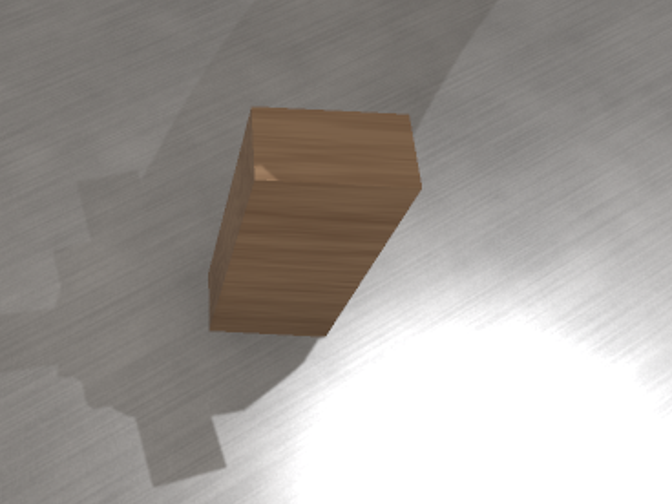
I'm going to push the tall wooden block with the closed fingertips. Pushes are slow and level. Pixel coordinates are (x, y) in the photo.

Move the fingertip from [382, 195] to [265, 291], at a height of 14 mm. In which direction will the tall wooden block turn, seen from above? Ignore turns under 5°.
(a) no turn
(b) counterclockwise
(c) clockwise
c
